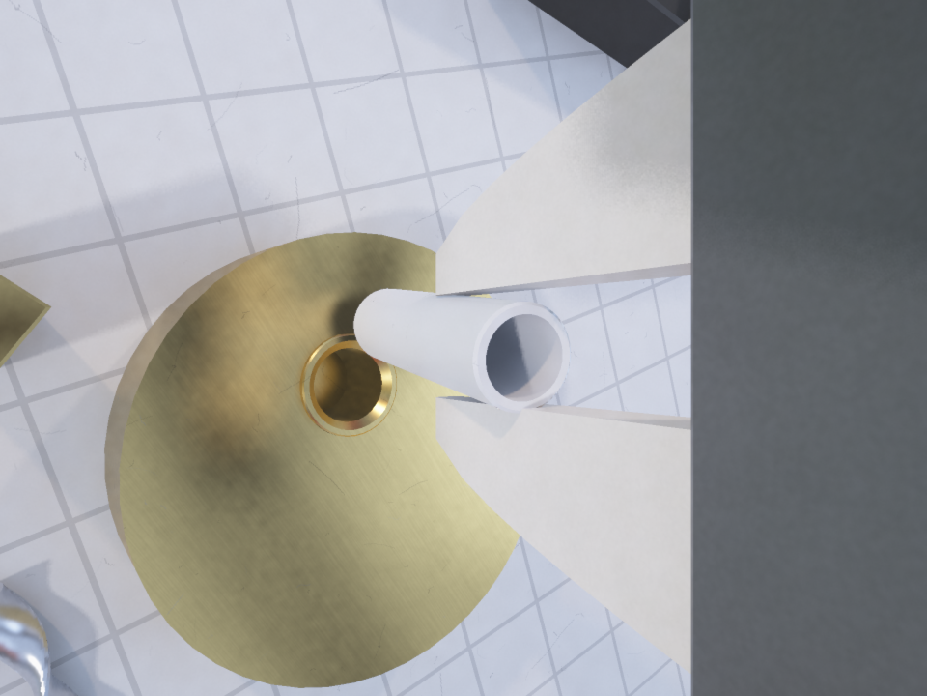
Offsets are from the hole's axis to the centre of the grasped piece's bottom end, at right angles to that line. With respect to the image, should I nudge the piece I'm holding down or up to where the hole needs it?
down
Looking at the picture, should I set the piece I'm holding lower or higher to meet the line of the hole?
lower
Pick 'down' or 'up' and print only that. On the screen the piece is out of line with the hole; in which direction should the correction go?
down
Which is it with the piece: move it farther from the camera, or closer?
Move it closer to the camera, 5.2 mm.
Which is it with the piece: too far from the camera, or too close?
Too far from the camera, 5.2 mm.
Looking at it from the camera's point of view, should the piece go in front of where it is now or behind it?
front
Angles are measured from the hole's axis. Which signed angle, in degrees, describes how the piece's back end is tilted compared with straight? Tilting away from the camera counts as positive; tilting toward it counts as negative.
-9°
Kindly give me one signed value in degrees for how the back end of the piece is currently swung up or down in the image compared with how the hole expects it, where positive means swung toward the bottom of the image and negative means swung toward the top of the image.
+6°
